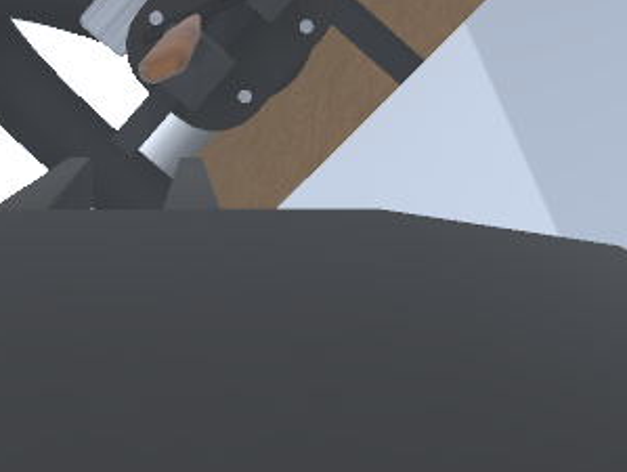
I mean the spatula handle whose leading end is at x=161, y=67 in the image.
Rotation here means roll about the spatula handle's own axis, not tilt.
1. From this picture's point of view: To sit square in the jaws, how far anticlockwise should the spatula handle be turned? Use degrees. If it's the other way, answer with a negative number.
25
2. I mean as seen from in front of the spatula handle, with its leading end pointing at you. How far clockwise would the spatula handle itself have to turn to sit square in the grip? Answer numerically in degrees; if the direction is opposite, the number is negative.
-25
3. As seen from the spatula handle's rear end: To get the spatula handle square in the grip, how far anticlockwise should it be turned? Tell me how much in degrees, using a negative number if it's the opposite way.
-25
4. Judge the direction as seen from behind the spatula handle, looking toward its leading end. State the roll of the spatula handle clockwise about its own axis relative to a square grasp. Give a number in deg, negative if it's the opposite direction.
-25
